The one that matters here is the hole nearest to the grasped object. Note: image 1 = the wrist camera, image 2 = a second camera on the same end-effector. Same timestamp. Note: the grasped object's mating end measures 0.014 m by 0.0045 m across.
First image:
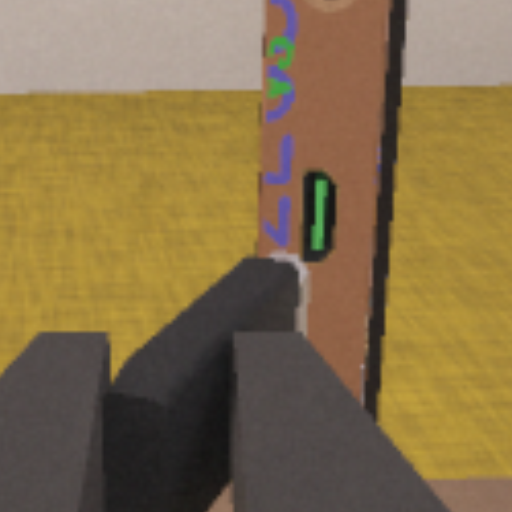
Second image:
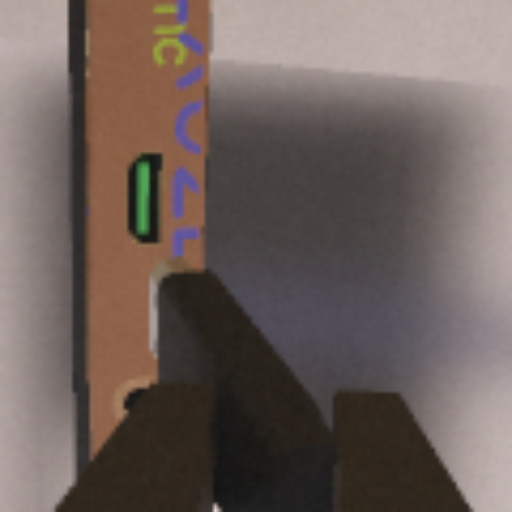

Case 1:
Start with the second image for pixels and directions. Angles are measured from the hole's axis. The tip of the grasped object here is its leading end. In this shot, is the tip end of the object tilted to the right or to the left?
It's tilted to the left.

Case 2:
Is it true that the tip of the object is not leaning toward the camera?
No

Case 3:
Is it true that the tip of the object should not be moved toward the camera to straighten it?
Yes

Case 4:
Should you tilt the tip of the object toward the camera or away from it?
away
